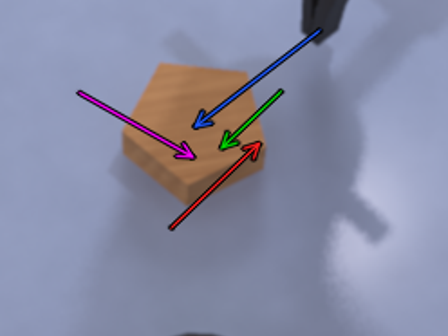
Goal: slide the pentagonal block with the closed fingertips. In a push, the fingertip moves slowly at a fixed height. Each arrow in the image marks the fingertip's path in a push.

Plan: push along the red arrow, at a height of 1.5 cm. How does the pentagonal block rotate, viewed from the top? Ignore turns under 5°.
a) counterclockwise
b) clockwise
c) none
a
